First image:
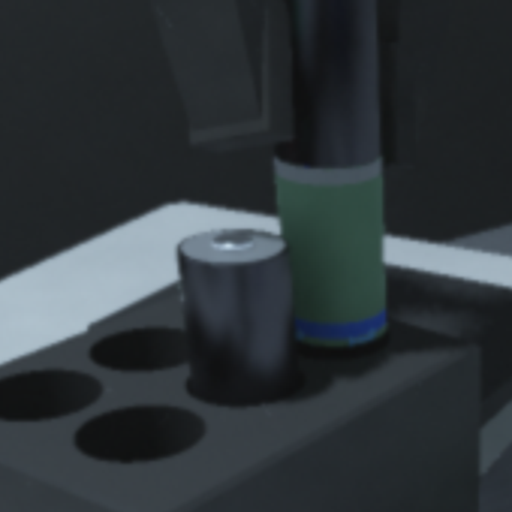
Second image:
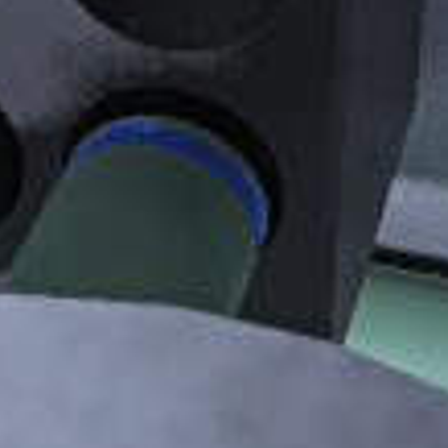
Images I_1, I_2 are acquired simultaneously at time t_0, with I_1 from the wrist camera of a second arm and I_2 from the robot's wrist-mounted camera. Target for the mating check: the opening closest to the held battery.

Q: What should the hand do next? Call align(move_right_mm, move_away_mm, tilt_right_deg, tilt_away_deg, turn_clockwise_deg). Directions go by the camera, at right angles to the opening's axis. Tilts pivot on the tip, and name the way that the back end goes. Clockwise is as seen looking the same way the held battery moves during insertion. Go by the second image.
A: align(-0.3, -0.3, 0, 0, 0)
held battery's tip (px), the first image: (336, 328)
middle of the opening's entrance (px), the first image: (335, 338)
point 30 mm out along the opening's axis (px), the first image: (328, 201)
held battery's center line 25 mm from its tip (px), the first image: (331, 214)
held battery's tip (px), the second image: (165, 202)
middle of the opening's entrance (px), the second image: (170, 185)
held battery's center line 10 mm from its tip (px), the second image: (137, 263)
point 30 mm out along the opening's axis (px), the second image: (80, 379)
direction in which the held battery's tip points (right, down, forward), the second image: [0.33, -0.61, 0.72]
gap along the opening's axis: 2.4 mm
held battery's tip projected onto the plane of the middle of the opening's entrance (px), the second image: (171, 189)
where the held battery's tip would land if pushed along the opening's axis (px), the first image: (337, 338)
